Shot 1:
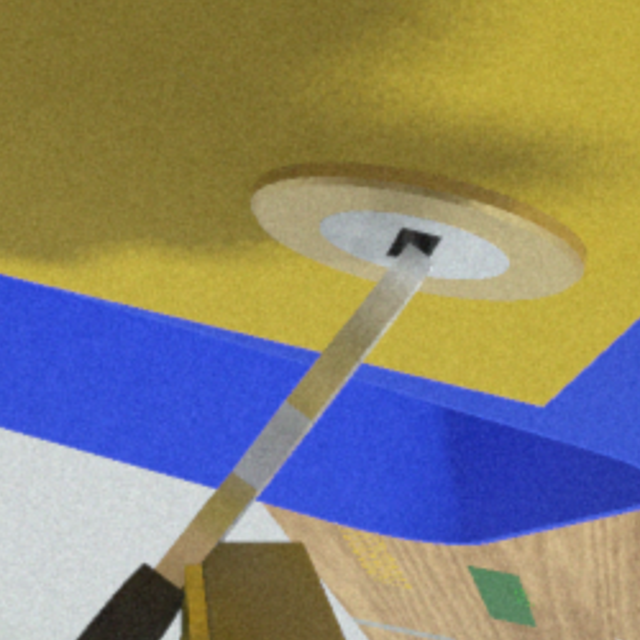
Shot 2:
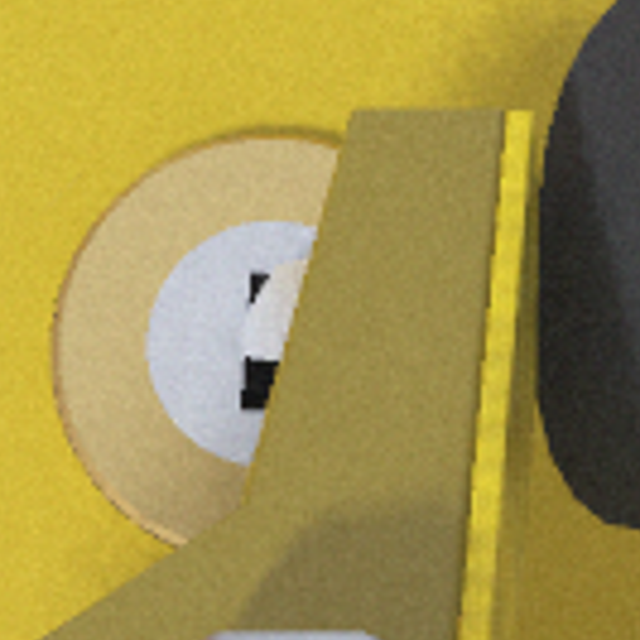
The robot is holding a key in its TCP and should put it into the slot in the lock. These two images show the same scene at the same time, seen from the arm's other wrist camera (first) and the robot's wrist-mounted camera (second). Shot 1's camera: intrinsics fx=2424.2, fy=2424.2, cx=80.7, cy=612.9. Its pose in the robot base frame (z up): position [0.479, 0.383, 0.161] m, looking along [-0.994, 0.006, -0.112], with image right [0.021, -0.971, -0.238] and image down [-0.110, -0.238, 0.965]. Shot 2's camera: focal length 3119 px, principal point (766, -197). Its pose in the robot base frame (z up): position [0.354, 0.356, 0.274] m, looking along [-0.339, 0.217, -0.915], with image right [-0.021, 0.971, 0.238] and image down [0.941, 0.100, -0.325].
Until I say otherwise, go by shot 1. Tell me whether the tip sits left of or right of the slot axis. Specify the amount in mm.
Right, 1 mm
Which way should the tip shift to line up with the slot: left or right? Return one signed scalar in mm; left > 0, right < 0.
1
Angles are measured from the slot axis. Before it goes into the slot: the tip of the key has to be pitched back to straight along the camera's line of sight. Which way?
Toward the lens
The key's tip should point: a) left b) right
a
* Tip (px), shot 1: (420, 256)
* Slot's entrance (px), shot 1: (413, 245)
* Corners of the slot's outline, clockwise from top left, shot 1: (402, 226), (443, 236), (425, 264), (385, 254)
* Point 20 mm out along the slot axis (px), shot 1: (343, 544)
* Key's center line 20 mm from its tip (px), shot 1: (232, 498)
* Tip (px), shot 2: (261, 338)
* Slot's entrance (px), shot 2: (272, 342)
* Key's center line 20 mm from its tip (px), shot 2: (477, 291)
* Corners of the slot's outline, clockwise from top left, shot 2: (250, 272), (303, 275), (293, 414), (240, 410)
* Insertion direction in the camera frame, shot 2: [-0.24, 0.32, 0.92]
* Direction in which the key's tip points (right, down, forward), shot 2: [-0.61, 0.24, 0.76]
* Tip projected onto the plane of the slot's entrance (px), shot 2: (260, 340)
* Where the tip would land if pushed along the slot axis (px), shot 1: (422, 248)
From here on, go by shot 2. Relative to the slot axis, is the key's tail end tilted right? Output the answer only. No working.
Yes
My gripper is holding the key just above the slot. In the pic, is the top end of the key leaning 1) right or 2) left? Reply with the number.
1
